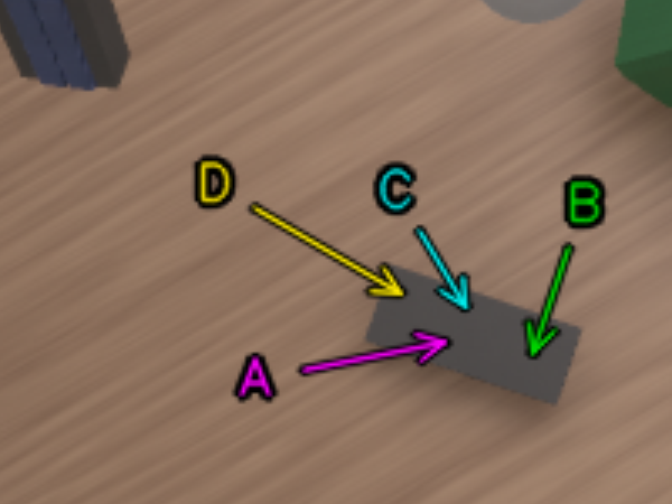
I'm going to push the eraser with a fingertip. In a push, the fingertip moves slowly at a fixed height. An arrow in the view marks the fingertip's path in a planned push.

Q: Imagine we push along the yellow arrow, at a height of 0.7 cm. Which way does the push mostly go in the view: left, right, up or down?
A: right

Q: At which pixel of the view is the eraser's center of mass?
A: (474, 335)

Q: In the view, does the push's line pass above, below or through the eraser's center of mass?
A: Through it

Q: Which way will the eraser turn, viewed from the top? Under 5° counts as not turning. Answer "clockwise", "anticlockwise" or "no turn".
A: no turn
